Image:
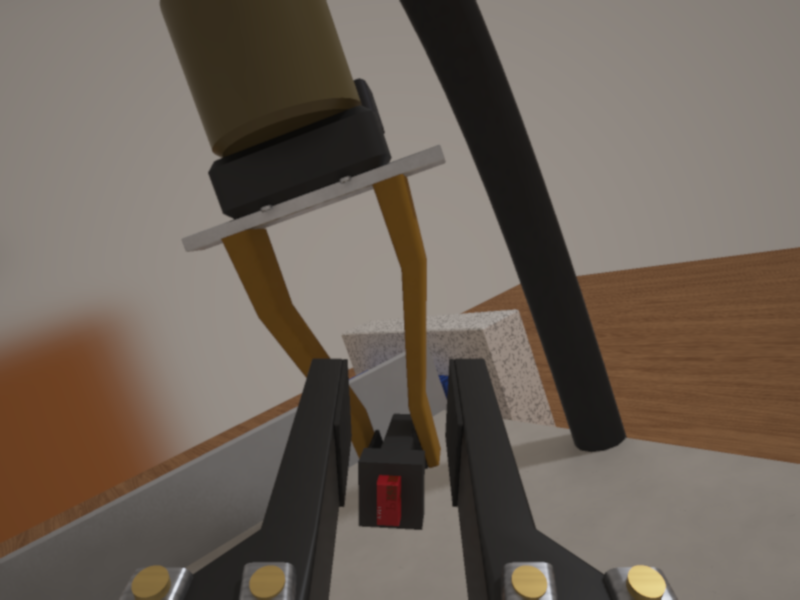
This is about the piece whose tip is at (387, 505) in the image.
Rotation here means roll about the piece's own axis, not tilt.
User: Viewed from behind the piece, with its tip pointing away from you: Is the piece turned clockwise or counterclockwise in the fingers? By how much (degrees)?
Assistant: 19 deg counterclockwise
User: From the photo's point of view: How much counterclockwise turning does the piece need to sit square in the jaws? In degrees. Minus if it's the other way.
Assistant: +19
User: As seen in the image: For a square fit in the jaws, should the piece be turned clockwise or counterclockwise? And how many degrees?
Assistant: 19 deg counterclockwise
